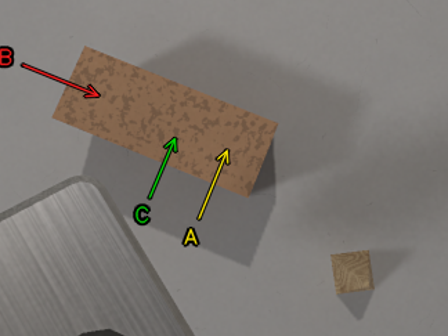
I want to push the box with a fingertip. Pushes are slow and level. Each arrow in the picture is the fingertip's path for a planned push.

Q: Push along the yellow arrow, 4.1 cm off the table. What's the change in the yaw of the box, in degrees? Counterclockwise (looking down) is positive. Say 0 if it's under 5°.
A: 34
